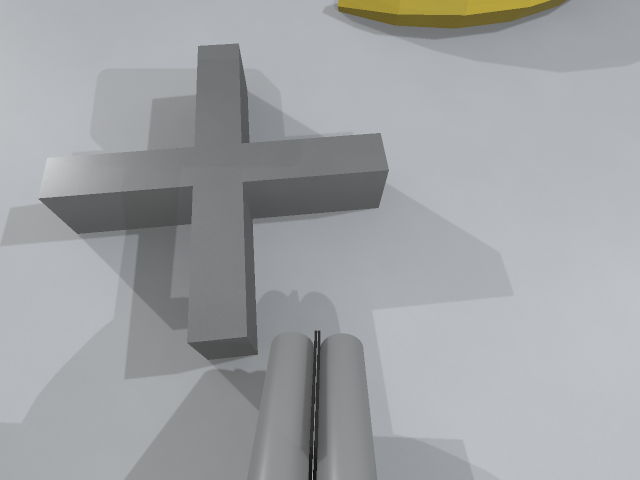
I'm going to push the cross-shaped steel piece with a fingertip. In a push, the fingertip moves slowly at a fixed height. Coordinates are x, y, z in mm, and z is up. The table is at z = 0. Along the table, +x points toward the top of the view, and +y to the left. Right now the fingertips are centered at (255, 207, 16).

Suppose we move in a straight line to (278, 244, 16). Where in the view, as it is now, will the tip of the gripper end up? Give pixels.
(193, 280)

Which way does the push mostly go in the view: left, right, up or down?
left

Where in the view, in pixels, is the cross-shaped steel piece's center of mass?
(224, 184)

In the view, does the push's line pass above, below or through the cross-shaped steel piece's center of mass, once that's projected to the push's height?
Below it

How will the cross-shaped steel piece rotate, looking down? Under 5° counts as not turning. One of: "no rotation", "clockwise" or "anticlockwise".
clockwise

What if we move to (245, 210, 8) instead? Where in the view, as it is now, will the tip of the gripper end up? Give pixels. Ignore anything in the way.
(306, 400)

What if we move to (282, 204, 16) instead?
(326, 266)

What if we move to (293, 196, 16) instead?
(353, 233)

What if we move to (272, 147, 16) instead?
(522, 298)

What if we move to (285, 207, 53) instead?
(317, 187)
